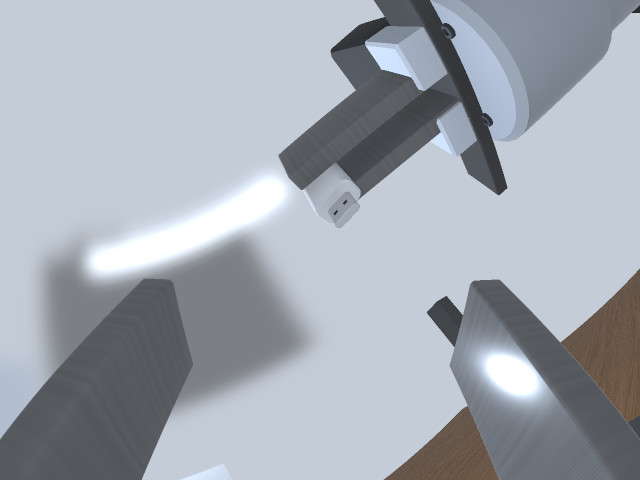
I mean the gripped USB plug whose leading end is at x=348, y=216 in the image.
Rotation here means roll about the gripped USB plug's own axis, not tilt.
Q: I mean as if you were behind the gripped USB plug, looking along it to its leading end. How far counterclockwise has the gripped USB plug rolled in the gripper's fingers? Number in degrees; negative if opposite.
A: -9

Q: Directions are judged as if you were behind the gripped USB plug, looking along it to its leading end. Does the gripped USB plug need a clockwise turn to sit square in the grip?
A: no

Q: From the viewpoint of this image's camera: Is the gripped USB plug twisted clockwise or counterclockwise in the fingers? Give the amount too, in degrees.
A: 9° counterclockwise

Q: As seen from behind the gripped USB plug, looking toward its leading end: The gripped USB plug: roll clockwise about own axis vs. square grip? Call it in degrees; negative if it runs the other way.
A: 9
